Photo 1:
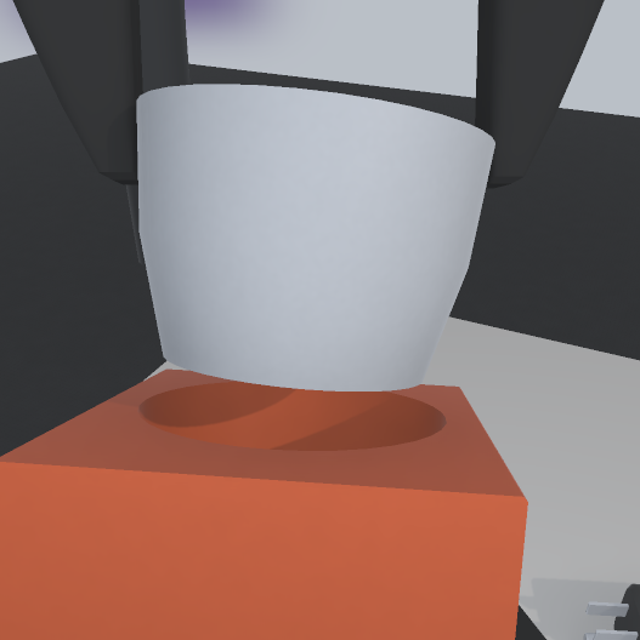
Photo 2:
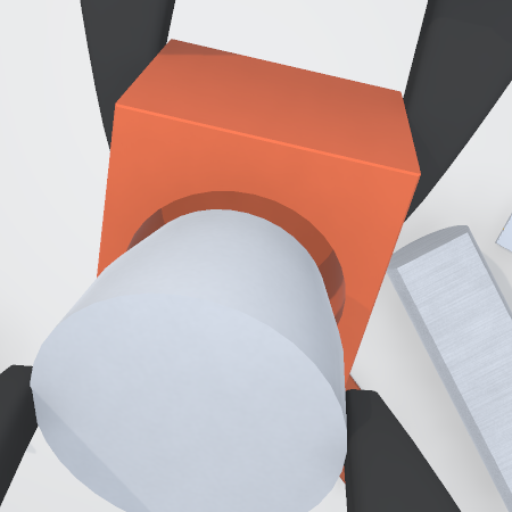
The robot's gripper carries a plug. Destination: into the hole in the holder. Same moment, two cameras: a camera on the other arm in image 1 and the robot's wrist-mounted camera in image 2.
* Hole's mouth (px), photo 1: [294, 408]
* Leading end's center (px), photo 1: [295, 364]
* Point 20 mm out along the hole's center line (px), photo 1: [301, 231]
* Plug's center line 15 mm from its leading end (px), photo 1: [309, 223]
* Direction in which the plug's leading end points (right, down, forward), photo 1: [-0.11, 0.98, 0.15]
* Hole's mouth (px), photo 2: [232, 290]
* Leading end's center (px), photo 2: [229, 293]
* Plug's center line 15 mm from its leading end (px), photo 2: [204, 366]
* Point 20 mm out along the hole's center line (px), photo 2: [209, 385]
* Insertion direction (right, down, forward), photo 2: [0.11, -0.44, 0.89]
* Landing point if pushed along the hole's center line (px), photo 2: [235, 270]
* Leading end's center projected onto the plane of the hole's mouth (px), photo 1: [293, 415]

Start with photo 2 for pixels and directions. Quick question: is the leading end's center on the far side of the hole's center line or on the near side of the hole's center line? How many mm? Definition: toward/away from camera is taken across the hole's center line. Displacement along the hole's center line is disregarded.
3.6 mm to the near side

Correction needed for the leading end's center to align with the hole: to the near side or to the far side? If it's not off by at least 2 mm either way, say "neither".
Far side

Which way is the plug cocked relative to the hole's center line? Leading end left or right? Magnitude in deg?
3° right

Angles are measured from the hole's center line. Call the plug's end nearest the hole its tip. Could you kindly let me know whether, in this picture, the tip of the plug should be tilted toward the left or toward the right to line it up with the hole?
The tip should be tilted toward the left.
